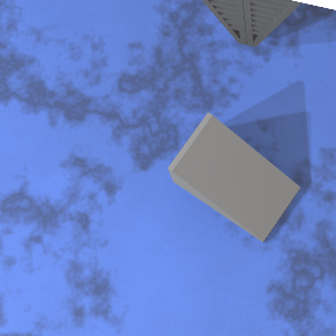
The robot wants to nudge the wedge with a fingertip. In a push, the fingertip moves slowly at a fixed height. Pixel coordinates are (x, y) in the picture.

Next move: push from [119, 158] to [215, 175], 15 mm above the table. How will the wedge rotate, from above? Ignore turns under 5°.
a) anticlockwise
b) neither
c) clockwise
a
